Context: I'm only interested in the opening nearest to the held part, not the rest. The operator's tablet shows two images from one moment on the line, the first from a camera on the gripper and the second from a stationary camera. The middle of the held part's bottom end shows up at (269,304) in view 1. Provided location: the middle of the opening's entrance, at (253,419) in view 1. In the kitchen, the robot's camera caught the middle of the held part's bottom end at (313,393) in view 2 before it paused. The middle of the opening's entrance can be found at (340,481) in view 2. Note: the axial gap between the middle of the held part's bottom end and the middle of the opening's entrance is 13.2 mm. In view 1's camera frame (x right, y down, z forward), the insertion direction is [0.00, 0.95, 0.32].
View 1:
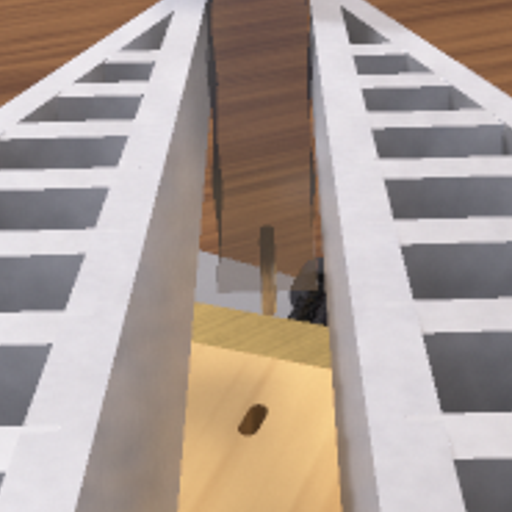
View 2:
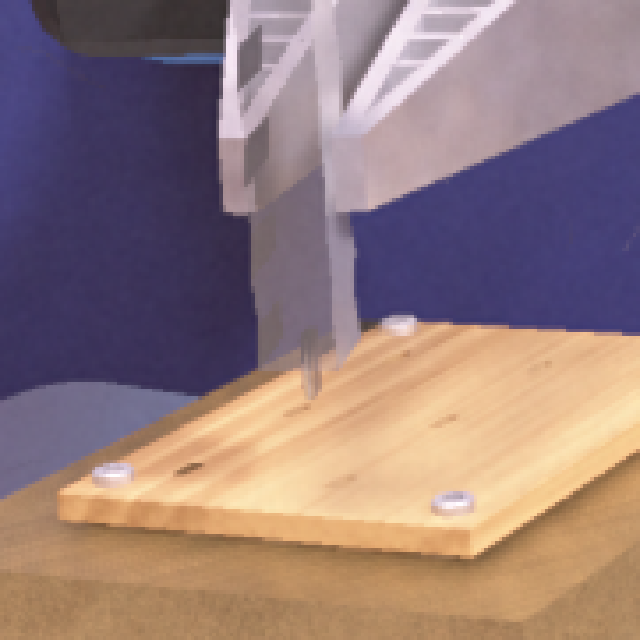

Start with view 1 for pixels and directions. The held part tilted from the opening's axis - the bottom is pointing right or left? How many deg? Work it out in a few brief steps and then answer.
Bottom at (269,304)
30 mm back along its center line: (259,49)
If it were straight, that would be at (267,53)
The difference has a component of 7.8 px left
At about 9.54 px/mm, that's 7.8 / 9.54 = 0.8 mm
Its rear end leans asin(0.8 / 30) = 2° that way, so its bottom points right
Answer: Right, 2°
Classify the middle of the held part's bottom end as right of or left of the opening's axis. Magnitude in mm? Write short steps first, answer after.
Bottom at (269,304), opening at (253,419)
Gap along the axis ≈ 13.2 mm
Pushed straight in, it lands at (269,404)
Its miss has a component of 16.6 px right
Scale that way ≈ 8.8 px/mm
Offset = 16.6 / 8.8 = 1.9 mm
Answer: Right, 1.9 mm
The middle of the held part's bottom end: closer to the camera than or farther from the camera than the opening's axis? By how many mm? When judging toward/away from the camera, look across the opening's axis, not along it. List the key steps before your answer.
View 1: bottom at (269,304), opening at (253,419)
View 2: bottom at (313,393), opening at (340,481)
Let g be the gap along the axis, d the offset away from view 1's camera, and s the offset to the right in view 1
s ≈ 1.9 mm
In view 1 it looks 12.2 mm out along the axis: 0.81 g + 0.59 d = 12.2
In view 2 it looks 11.9 mm out along the axis: 0.96 g - 0.29 d + 0.07 s = 11.9
Solving: g = 13.1 mm, d = 2.7 mm
Answer: Farther, 2.7 mm
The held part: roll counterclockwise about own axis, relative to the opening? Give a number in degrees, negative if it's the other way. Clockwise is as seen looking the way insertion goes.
19
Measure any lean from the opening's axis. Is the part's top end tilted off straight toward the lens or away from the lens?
Away from the lens, 2 degrees.
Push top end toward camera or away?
toward
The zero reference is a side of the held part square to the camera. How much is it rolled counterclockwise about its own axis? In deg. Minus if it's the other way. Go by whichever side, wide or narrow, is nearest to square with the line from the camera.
-1
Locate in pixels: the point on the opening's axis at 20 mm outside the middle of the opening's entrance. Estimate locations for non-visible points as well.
(251,262)
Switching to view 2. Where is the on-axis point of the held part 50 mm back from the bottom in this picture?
(286,25)
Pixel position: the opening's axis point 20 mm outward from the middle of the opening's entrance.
(326,337)
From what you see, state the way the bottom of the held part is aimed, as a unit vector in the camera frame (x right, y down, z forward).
[0.04, 0.98, 0.21]
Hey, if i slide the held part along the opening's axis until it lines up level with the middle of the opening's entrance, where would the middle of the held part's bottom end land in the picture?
(321,488)
